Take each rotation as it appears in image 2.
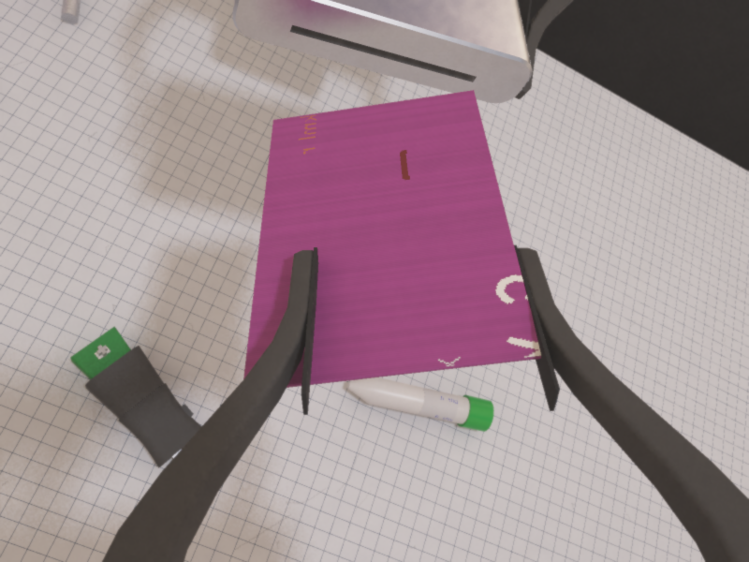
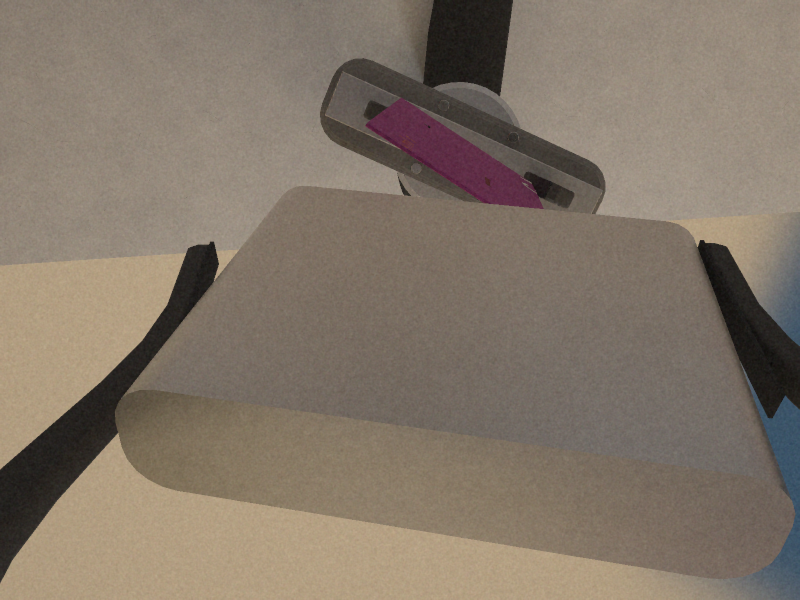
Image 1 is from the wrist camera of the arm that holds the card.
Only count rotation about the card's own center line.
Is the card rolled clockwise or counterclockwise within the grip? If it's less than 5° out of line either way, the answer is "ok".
clockwise
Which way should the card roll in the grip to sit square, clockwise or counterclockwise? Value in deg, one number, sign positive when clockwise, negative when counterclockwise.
-8
